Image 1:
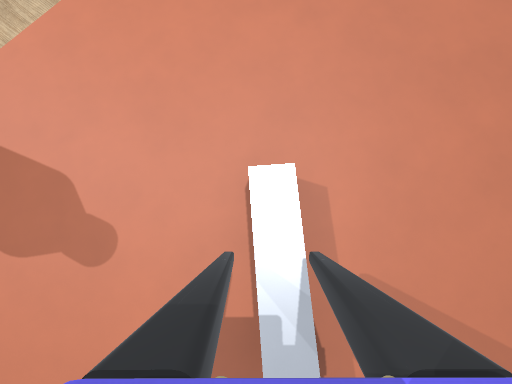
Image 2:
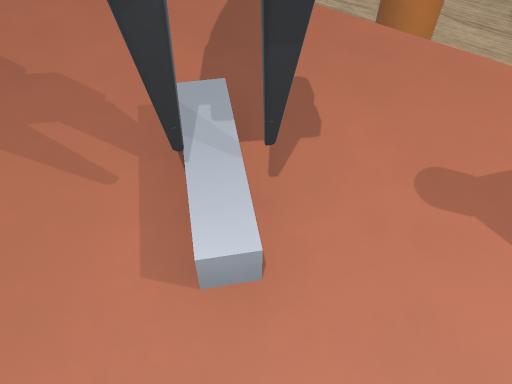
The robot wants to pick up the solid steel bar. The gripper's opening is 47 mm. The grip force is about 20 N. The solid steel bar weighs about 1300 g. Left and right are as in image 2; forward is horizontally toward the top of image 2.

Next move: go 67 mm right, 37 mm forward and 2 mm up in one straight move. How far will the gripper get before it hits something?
All the way
